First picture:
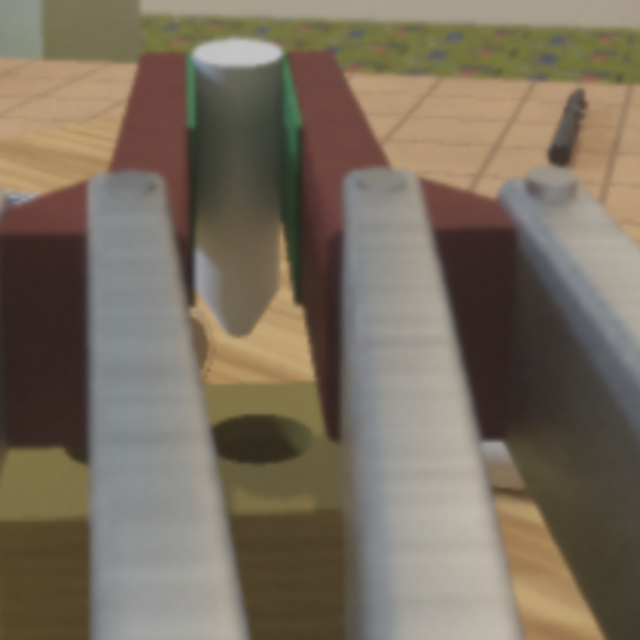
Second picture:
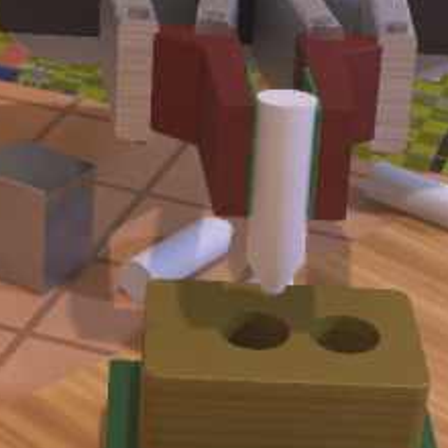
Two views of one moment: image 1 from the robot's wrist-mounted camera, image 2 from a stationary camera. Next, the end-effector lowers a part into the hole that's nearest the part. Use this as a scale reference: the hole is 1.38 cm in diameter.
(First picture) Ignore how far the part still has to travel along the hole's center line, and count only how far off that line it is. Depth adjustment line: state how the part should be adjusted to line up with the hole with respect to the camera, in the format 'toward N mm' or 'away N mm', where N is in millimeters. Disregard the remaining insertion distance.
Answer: toward 5 mm

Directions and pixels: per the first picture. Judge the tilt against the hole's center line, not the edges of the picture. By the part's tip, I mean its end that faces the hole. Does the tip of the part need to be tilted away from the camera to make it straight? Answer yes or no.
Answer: no

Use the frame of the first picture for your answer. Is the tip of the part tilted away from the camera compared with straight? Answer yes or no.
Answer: yes

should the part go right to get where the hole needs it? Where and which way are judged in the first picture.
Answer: yes

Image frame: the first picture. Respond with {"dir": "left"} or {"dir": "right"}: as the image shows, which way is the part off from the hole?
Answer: {"dir": "left"}

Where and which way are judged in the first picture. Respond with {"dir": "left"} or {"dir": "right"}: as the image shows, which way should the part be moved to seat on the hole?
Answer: {"dir": "right"}
